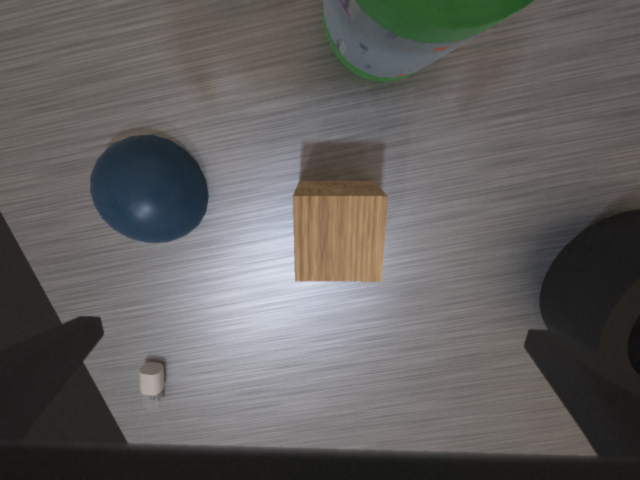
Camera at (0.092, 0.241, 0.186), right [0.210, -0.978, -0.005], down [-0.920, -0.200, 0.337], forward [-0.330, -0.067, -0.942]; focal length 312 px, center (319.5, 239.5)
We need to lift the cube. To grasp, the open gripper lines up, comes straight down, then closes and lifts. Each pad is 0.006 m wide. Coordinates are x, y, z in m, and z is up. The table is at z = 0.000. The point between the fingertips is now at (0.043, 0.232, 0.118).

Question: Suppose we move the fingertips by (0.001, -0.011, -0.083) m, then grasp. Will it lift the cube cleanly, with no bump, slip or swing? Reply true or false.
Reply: true
